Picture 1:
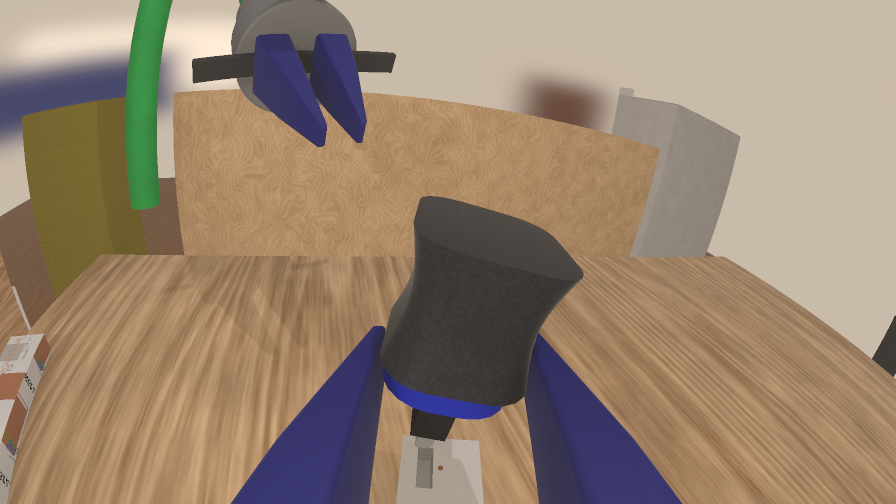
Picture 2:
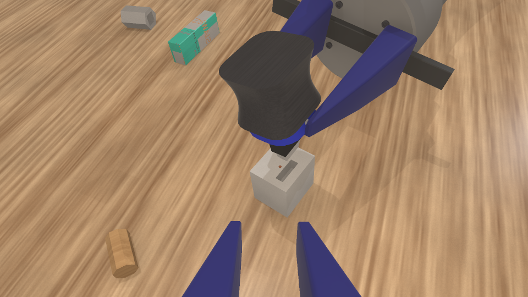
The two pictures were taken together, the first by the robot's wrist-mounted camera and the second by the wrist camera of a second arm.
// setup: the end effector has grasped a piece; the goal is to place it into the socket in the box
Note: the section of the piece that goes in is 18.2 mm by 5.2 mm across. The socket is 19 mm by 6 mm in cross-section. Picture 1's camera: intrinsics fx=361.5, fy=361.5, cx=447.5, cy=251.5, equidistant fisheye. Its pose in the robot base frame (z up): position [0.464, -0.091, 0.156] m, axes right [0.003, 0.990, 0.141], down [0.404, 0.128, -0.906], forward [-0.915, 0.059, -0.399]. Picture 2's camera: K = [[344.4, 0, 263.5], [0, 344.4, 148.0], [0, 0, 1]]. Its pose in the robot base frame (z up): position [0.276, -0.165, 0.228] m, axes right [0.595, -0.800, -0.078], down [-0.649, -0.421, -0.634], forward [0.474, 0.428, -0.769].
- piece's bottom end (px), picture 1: x=421, y=432
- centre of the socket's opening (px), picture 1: x=424, y=466
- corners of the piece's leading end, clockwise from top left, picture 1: x=416, y=417, x=427, y=419, x=426, y=448, x=414, y=446
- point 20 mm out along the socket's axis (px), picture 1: x=430, y=436
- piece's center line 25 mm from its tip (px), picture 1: x=441, y=380
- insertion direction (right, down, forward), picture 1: [-0.14, 0.91, 0.40]
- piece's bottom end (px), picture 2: x=290, y=153
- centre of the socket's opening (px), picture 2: x=287, y=170
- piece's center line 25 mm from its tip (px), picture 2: x=283, y=125
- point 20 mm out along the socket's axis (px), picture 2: x=286, y=152
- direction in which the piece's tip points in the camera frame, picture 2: [0.22, 0.65, 0.72]
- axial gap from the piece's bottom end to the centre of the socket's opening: 21.7 mm
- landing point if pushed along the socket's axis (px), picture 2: x=290, y=172
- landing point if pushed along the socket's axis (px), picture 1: x=416, y=465
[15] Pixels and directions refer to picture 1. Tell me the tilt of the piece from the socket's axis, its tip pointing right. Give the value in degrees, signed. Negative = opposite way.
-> -7.7
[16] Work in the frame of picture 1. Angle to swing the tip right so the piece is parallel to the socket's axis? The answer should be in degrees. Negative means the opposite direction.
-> 7.7
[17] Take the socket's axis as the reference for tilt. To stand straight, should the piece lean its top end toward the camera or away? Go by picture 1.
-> toward
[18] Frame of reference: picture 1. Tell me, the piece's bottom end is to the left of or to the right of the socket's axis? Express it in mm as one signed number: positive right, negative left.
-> -3.3
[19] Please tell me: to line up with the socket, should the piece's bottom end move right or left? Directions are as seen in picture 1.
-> right
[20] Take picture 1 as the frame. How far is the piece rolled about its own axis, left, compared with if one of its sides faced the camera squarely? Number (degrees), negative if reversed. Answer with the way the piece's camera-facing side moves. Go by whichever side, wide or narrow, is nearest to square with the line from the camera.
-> -13.2
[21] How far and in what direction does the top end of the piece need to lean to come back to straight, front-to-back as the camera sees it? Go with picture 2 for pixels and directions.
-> 2.4° toward the camera
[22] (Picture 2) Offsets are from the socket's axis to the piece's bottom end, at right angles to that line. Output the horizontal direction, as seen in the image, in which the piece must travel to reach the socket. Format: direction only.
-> left
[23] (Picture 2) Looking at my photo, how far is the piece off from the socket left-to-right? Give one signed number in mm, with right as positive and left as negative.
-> +2.7 mm
